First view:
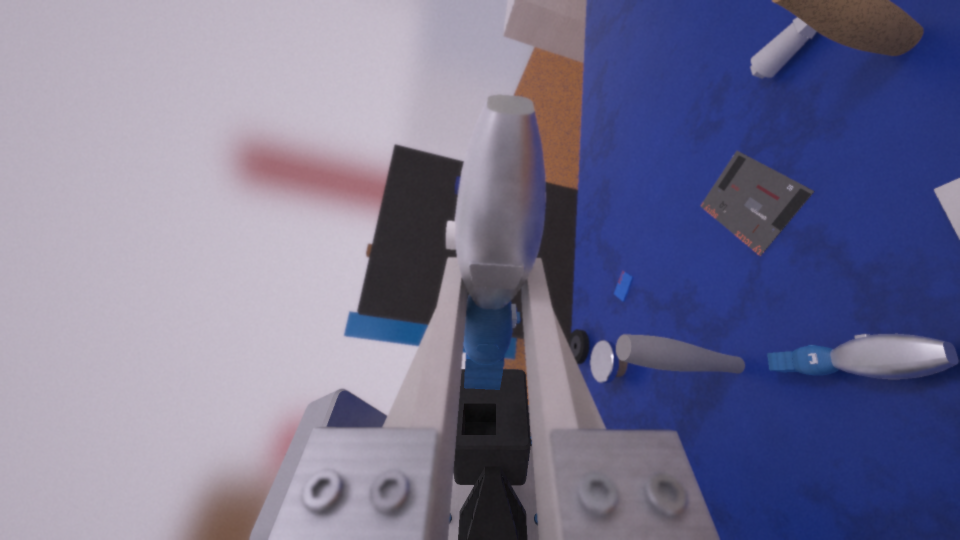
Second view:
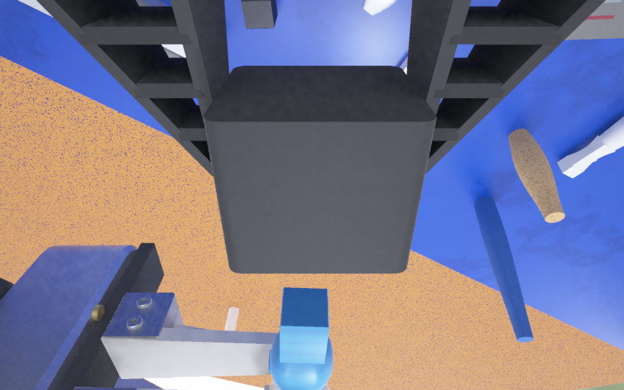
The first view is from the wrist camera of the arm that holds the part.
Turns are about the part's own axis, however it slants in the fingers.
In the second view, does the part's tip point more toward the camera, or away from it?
toward
